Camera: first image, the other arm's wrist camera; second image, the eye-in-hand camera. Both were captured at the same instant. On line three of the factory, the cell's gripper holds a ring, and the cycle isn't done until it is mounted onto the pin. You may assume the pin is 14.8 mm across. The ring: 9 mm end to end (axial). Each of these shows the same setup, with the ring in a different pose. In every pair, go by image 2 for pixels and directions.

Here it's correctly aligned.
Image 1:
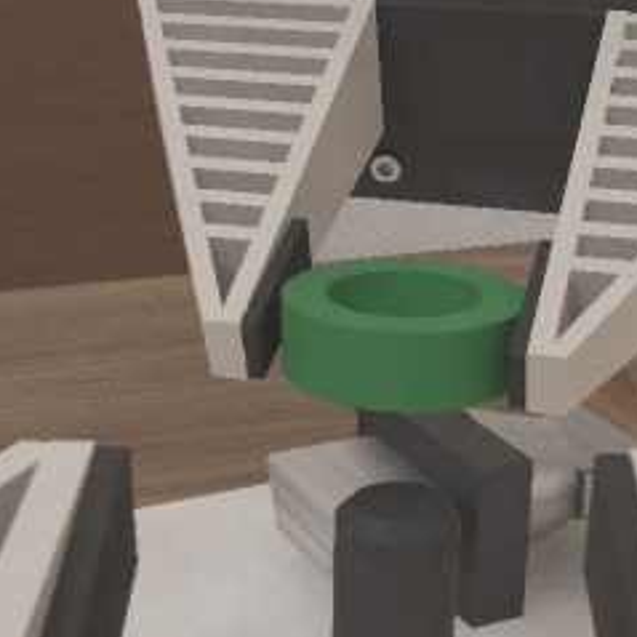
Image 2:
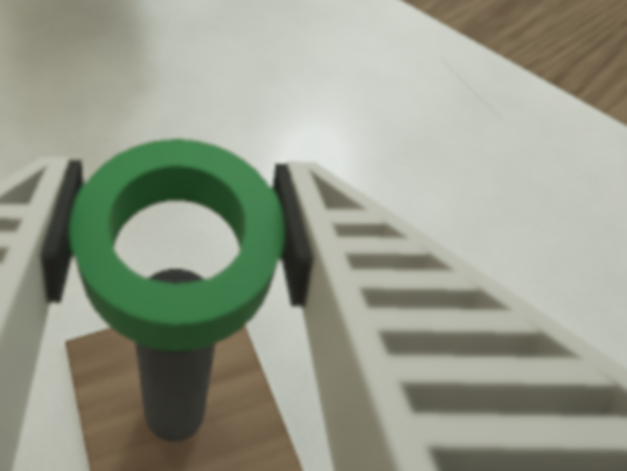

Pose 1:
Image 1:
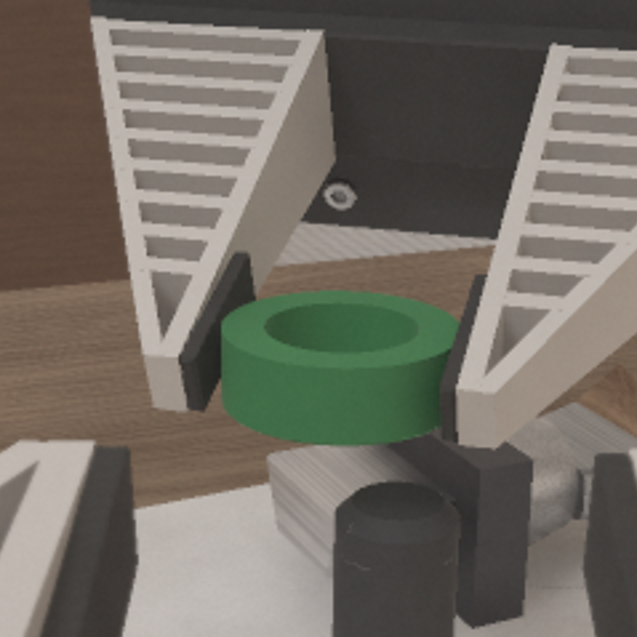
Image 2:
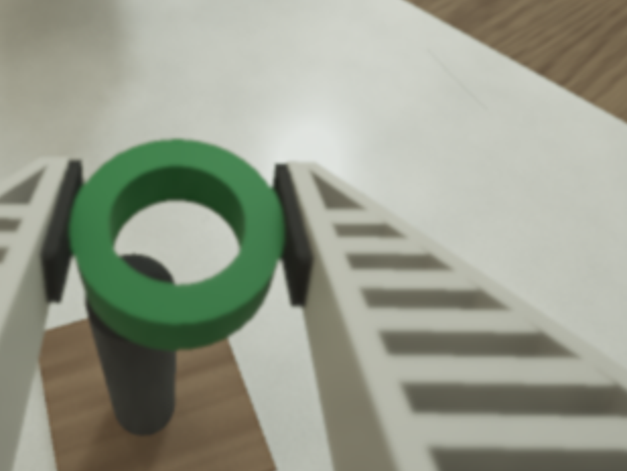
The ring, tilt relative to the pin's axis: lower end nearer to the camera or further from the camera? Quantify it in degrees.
0.0 deg

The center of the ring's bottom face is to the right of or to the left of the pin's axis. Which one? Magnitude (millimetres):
Right, 7.1 mm

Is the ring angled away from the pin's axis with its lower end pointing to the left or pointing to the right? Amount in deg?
0.0 deg

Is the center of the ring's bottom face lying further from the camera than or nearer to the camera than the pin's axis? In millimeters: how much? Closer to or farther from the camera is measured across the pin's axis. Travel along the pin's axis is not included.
Nearer, 0.7 mm
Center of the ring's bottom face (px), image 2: (176, 254)
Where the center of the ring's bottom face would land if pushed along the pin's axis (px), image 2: (176, 290)

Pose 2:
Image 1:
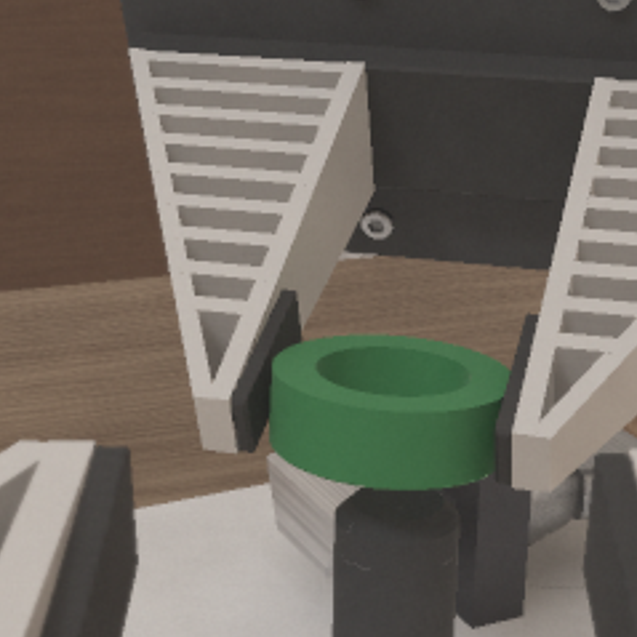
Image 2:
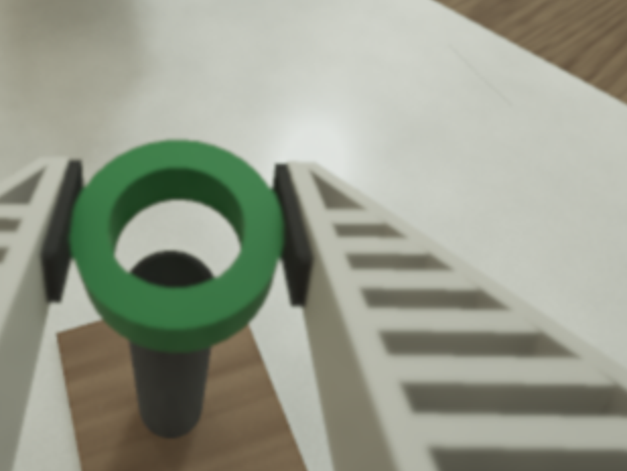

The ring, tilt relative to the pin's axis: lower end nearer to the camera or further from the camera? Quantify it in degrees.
Further, 2.6 deg

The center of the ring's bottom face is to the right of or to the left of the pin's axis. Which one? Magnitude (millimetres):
Right, 1.1 mm

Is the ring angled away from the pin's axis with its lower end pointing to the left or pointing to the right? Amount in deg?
Right, 1.9 deg

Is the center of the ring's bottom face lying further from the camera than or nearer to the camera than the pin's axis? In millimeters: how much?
Further, 1.3 mm
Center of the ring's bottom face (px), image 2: (178, 254)
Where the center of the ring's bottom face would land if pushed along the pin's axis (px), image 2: (177, 278)

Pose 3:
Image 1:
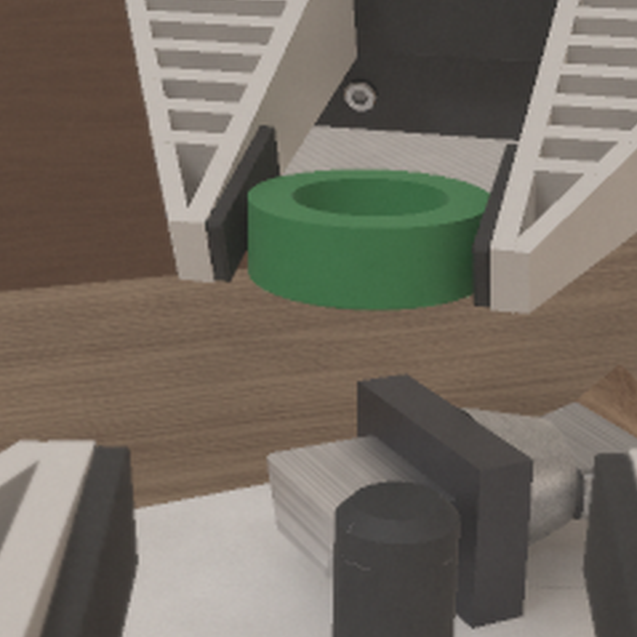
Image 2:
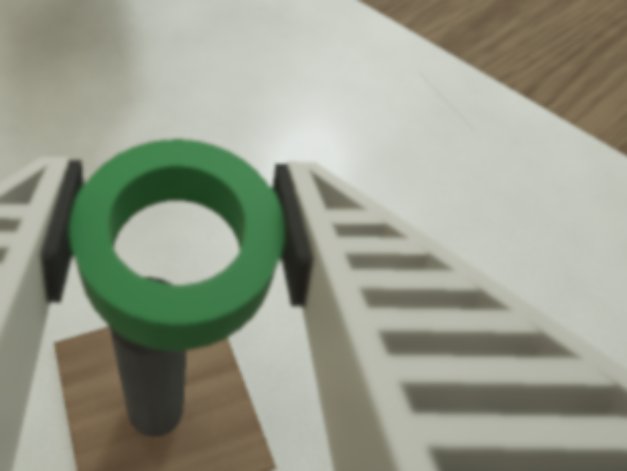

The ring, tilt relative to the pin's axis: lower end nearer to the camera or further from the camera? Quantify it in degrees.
Further, 0.1 deg

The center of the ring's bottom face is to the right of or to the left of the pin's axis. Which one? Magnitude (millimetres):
Right, 4.7 mm

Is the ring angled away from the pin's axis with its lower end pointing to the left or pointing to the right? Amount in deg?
Left, 0.1 deg

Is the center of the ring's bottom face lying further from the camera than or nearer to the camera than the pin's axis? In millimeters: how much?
Nearer, 3.5 mm
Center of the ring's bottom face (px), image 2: (176, 254)
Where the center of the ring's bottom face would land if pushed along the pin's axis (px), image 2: (175, 327)

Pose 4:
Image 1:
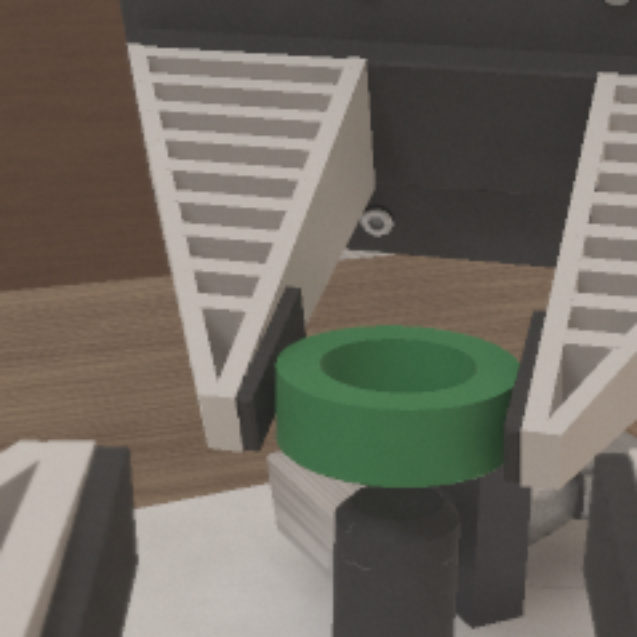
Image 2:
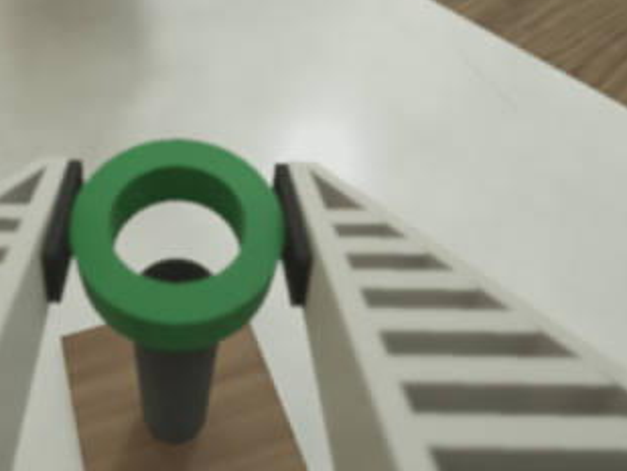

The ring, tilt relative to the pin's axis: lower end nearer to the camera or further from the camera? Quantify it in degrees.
0.0 deg

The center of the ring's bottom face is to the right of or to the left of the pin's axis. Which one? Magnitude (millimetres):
Left, 0.1 mm

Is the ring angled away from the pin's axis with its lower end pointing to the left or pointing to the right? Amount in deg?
0.0 deg

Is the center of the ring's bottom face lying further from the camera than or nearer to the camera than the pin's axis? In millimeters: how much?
Further, 2.2 mm
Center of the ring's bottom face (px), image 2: (176, 254)
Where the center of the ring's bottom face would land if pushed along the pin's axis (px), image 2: (176, 282)
